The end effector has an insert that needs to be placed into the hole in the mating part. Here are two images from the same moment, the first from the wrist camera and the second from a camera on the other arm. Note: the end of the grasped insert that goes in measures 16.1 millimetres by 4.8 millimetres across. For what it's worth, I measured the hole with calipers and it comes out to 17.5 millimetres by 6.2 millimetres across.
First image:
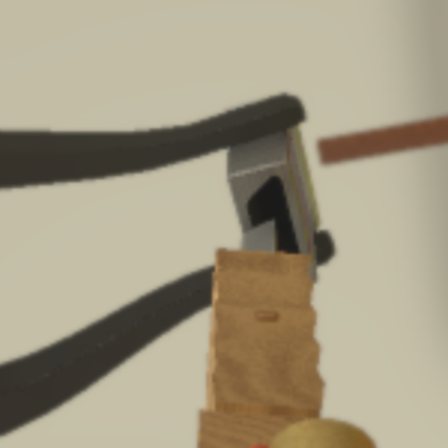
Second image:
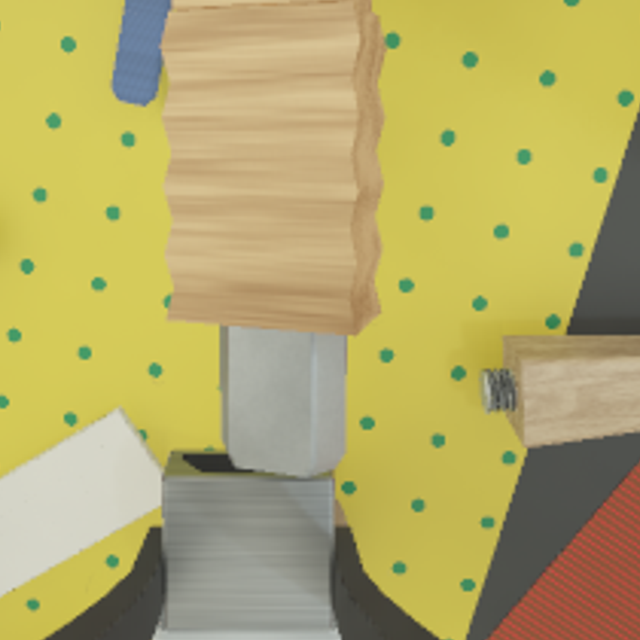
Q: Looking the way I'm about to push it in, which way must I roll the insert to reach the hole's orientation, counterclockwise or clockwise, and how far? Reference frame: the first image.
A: Counterclockwise, 20°.
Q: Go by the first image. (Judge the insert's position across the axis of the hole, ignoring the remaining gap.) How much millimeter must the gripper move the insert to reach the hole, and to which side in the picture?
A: 3.2 mm to the right
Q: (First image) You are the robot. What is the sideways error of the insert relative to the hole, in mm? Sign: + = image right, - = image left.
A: -3.2 mm
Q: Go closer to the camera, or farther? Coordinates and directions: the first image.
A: Closer.
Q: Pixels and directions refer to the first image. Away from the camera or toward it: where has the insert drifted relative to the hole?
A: Away from it
